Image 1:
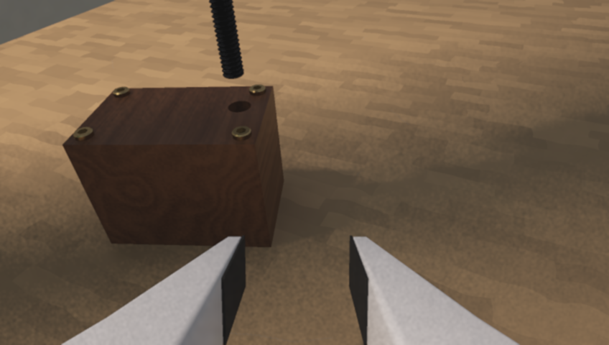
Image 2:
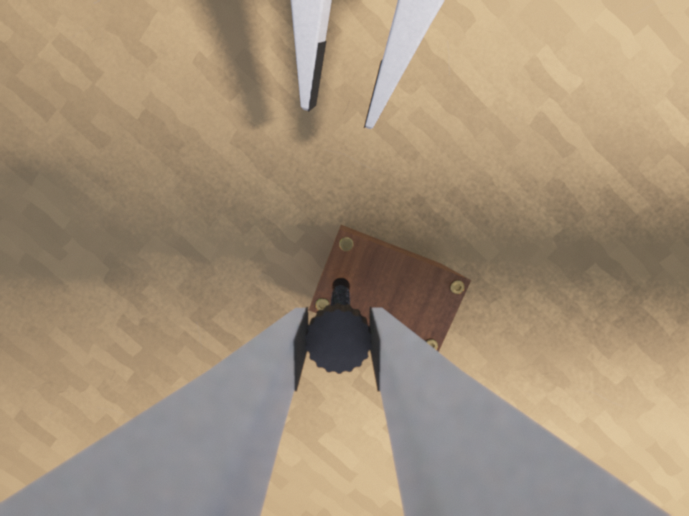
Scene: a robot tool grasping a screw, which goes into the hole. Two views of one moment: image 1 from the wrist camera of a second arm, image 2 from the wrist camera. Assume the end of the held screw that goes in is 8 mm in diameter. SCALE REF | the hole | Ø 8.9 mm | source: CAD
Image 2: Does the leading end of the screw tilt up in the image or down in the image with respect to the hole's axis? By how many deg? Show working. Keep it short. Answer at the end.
Leading end at (340, 293)
50 mm back along its center line: (338, 336)
If it were straight, that would be at (339, 336)
The difference has a component of 0.2 px up in the image
At about 3.21 px/mm, that's 0.2 / 3.21 = 0.1 mm
Its rear end leans asin(0.1 / 50) = 0° that way
Answer: 0°
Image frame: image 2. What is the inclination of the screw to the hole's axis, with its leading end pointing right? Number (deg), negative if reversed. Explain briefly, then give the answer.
Leading end at (340, 293)
50 mm back along its center line: (338, 336)
If it were straight, that would be at (339, 336)
The difference has a component of 0.2 px left
At about 3.37 px/mm, that's 0.2 / 3.37 = 0.1 mm
Its rear end leans asin(0.1 / 50) = 0° that way
Answer: 0
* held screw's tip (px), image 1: (233, 74)
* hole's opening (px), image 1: (239, 106)
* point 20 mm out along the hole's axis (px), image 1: (230, 56)
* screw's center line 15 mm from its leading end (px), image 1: (226, 34)
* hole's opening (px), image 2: (340, 286)
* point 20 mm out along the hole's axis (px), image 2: (340, 297)
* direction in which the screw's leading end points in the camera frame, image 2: [0.00, -0.14, 0.99]
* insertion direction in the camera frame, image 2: [0.00, -0.15, 0.99]
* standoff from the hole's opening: 13.1 mm
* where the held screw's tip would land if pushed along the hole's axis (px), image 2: (341, 286)
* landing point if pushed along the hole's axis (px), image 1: (239, 106)
